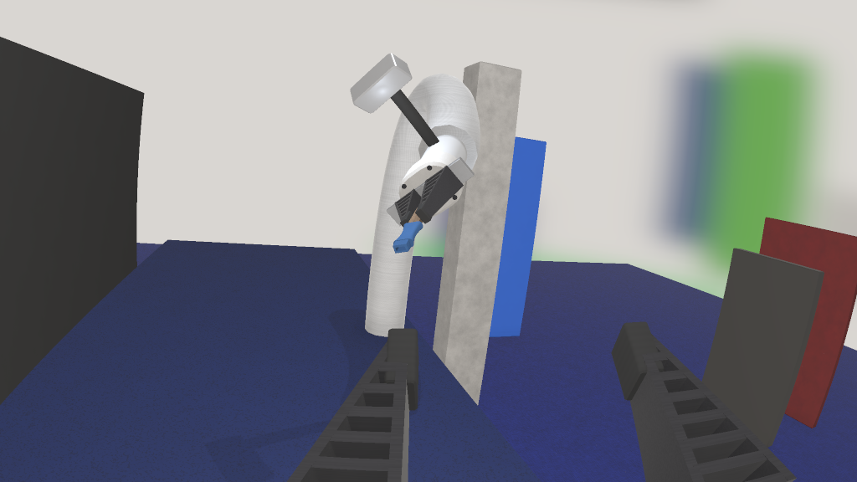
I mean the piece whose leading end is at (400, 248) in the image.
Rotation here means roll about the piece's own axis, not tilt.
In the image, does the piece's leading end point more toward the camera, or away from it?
Toward
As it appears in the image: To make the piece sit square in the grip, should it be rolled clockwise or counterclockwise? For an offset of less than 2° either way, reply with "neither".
Counterclockwise
